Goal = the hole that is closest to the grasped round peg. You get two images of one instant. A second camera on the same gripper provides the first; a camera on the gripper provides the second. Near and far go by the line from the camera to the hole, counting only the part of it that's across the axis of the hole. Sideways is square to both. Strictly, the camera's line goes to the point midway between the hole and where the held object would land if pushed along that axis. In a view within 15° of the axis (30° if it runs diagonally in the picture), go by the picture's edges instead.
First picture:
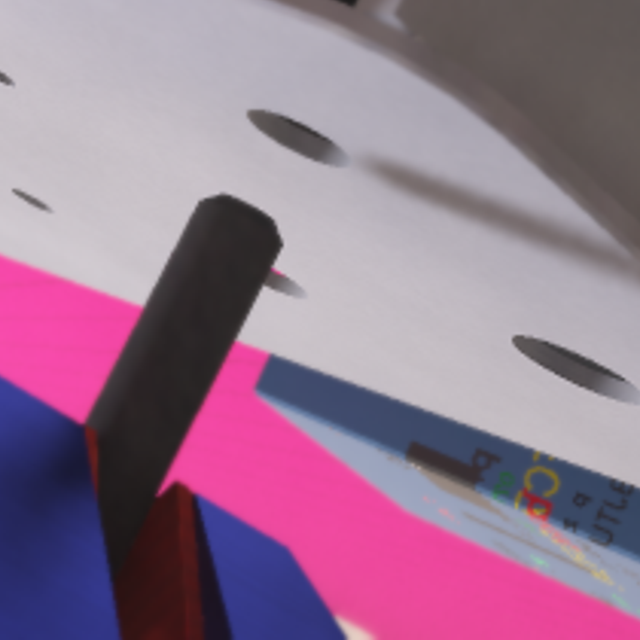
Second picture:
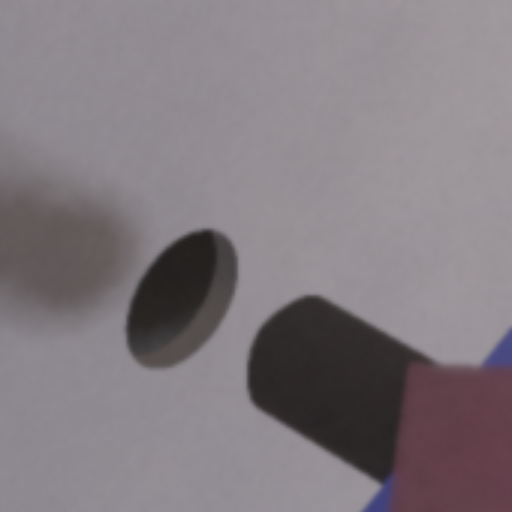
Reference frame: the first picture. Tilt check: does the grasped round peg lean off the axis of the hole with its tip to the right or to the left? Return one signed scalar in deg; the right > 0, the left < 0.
+1
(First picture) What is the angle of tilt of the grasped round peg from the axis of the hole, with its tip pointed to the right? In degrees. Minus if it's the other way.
+1
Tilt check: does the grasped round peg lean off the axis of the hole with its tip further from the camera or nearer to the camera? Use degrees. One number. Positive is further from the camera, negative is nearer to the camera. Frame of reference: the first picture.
-1
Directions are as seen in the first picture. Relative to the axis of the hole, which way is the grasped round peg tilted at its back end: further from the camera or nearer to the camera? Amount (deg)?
Further, 1°
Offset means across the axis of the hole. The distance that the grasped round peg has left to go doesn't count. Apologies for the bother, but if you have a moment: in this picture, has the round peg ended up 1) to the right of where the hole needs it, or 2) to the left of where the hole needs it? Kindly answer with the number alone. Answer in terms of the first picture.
2
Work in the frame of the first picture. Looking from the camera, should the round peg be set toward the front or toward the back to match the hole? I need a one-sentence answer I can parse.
It should be set toward the front.
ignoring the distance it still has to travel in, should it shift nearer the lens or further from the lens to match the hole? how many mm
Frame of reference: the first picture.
nearer the lens, 0.8 mm
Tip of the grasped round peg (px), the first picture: (248, 209)
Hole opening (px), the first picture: (298, 138)
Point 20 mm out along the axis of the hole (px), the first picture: (166, 406)
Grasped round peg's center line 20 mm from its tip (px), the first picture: (109, 480)
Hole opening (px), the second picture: (183, 299)
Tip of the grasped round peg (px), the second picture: (276, 344)
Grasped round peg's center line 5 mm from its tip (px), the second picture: (348, 386)
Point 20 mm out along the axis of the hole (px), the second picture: (467, 478)
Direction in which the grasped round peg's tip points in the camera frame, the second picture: [-0.77, -0.26, 0.59]
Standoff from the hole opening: 5.8 mm
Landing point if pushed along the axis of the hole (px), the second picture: (200, 296)
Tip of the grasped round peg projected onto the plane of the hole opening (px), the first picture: (284, 135)
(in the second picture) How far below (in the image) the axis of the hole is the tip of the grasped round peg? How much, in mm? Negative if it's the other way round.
-0.6
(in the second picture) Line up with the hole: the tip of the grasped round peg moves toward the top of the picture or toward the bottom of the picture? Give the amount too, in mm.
Down, 0.6 mm
